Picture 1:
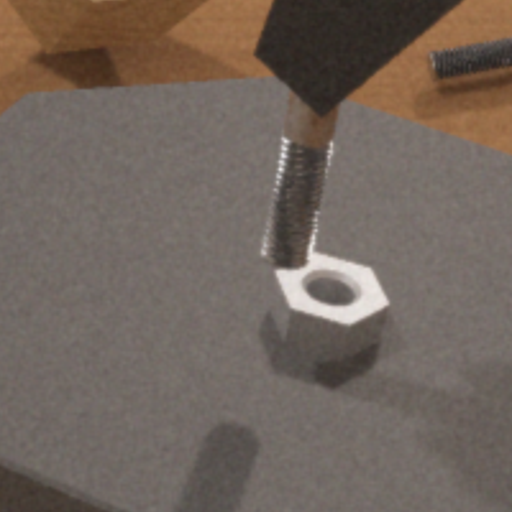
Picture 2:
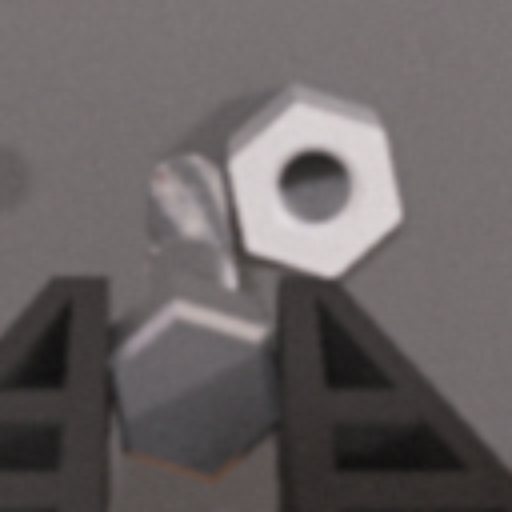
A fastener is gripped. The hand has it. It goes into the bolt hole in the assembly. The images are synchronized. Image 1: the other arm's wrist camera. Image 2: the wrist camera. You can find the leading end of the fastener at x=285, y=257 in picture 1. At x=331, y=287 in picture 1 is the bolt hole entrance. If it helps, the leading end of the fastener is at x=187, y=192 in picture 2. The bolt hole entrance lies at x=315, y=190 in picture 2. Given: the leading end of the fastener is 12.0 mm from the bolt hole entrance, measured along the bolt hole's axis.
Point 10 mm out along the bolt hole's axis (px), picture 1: x=342, y=237
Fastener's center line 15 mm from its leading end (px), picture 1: x=300, y=176
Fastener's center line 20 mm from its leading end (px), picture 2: x=190, y=268
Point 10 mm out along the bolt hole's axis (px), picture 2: x=323, y=224
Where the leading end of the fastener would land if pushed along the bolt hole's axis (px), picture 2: x=186, y=154
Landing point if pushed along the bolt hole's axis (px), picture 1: x=273, y=319
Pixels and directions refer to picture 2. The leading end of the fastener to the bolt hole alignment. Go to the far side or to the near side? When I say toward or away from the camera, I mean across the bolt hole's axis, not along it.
Far side
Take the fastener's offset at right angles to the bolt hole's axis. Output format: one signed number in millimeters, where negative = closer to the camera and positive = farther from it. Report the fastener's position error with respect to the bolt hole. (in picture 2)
-5.9
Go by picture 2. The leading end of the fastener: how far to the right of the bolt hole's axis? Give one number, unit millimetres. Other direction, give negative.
-13.2
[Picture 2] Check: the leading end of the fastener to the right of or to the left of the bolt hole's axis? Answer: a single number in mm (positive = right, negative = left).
-13.2
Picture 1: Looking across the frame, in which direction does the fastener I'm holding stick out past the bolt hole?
To the left.
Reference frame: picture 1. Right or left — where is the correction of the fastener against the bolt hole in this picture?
Right
